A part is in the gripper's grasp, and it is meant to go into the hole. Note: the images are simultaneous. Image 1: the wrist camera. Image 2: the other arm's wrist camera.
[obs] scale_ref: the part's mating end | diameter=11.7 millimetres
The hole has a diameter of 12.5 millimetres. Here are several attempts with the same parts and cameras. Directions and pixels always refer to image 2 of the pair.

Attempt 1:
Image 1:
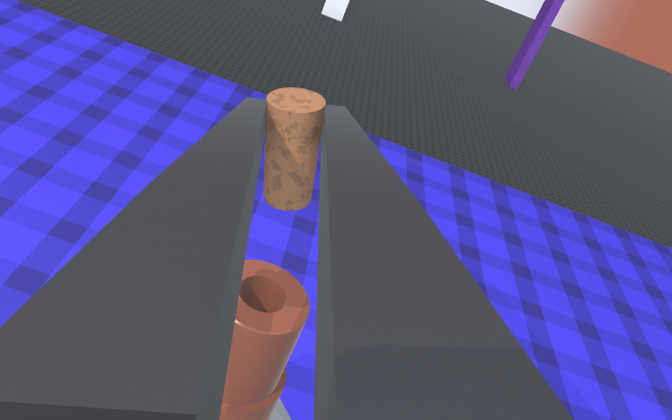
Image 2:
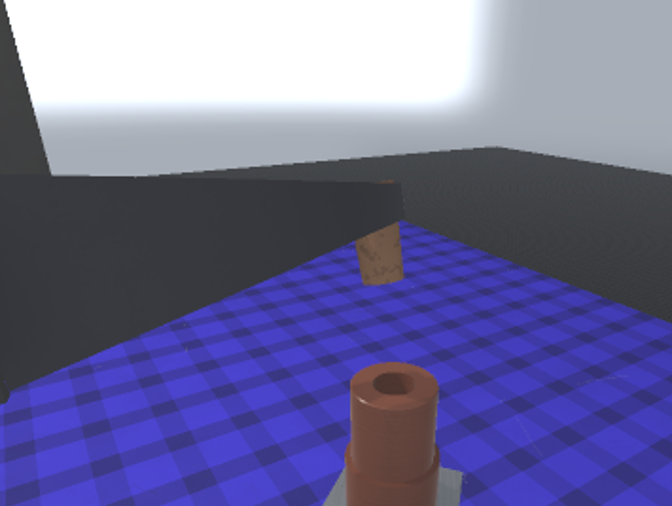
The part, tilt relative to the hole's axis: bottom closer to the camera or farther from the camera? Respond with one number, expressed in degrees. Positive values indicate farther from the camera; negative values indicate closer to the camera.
-10

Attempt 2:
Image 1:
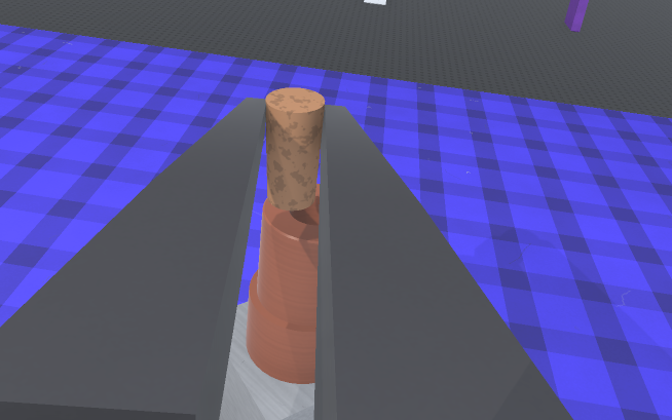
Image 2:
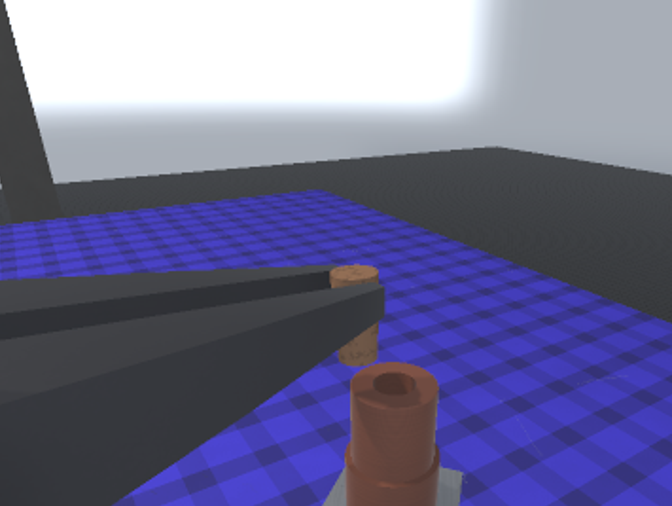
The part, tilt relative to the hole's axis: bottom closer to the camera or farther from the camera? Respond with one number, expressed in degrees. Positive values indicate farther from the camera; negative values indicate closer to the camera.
-2

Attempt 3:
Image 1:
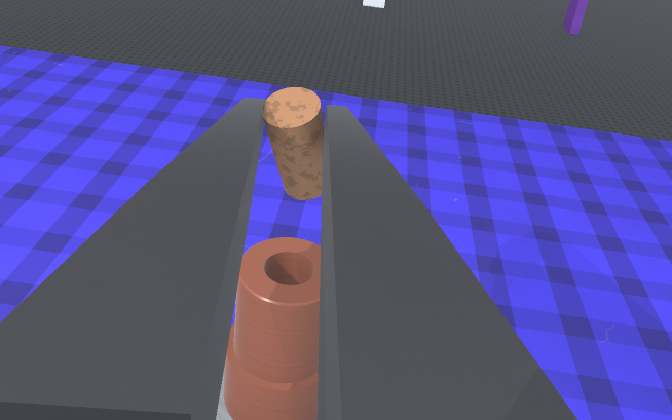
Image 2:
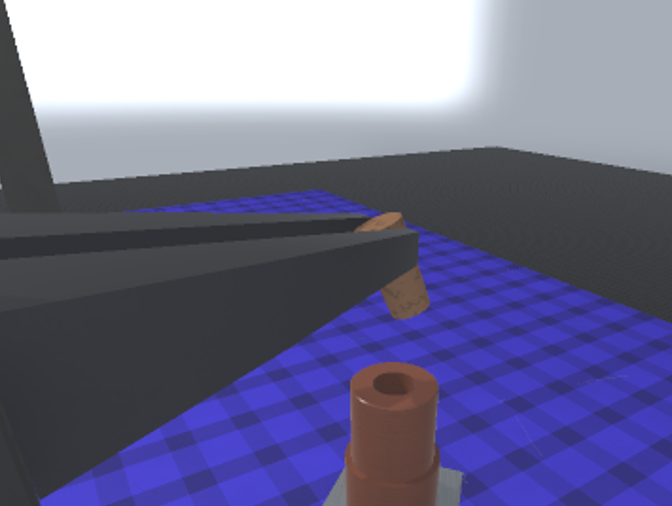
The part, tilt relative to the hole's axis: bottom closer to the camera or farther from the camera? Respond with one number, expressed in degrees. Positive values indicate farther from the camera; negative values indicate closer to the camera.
3

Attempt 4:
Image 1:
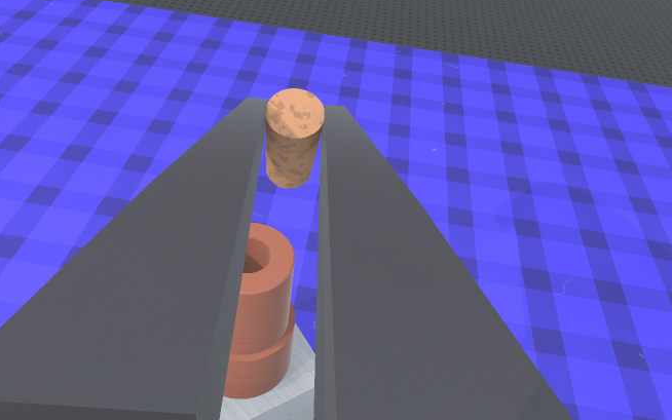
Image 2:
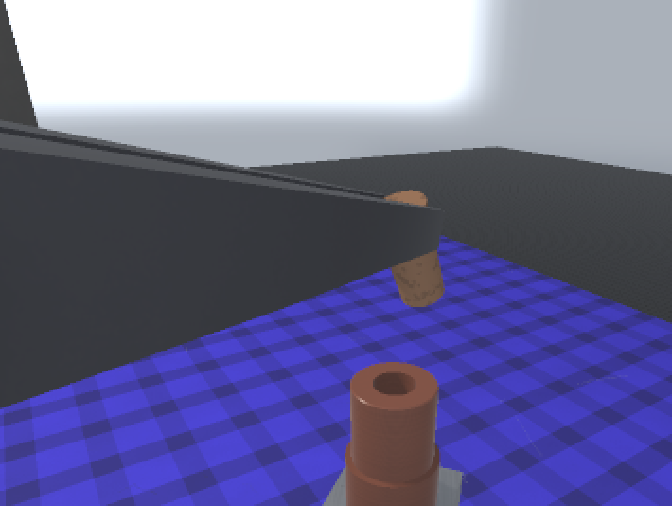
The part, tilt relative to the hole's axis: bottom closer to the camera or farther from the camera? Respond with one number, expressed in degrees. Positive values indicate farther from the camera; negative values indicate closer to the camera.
16

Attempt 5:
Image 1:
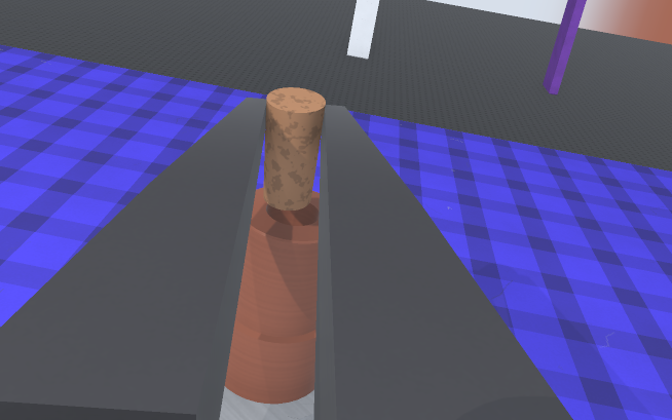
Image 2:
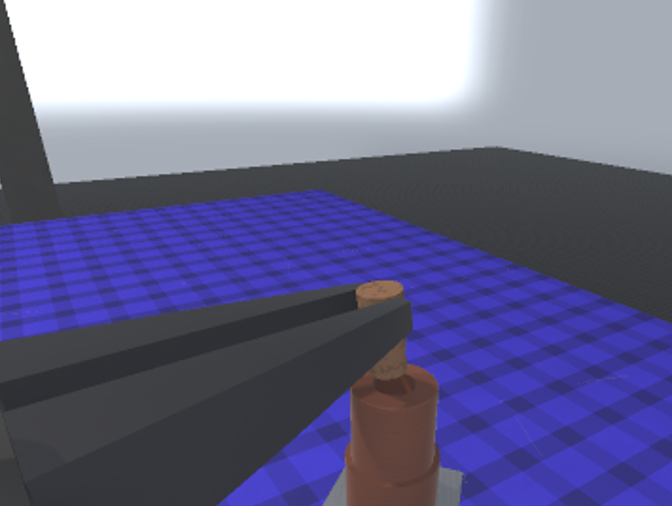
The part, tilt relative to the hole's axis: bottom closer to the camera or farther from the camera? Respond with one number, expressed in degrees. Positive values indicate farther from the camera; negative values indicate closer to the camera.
1

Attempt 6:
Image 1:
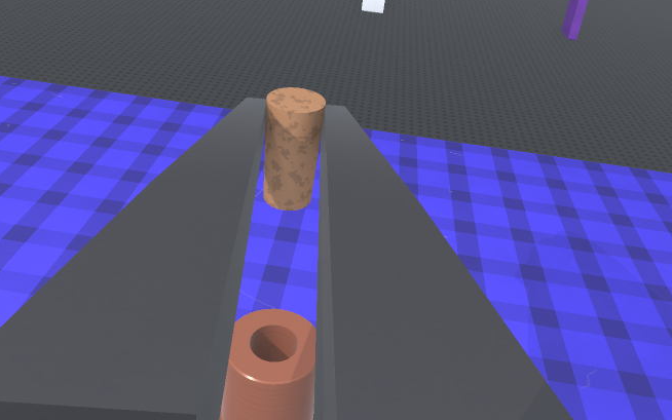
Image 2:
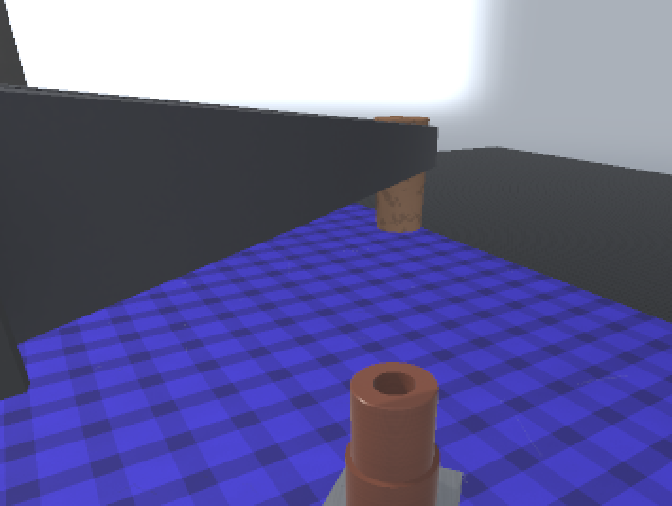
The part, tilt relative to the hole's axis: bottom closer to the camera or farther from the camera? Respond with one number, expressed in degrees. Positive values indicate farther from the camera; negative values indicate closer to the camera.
0
